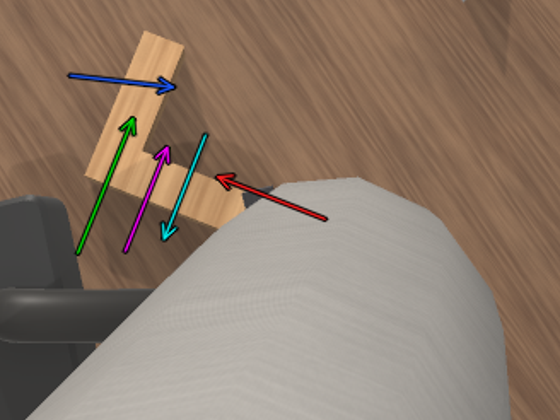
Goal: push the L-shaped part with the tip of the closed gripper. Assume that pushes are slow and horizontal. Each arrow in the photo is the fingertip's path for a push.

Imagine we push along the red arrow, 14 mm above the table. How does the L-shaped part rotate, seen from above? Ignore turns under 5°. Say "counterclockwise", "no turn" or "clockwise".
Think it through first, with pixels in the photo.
The push goes from (325, 219) to (218, 177).
In the photo, it goes mostly left.
The center of mass is at (165, 154).
The push's line passes through the center of mass.
Pushing left, through the center of mass, slides it with almost no turn.
Answer: no turn
